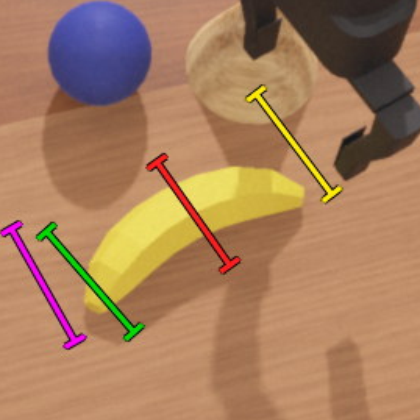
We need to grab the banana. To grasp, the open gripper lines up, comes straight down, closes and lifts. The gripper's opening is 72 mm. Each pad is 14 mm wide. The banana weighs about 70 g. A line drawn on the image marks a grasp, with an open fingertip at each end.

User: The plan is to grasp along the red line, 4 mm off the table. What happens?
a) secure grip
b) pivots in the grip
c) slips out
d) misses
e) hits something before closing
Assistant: a
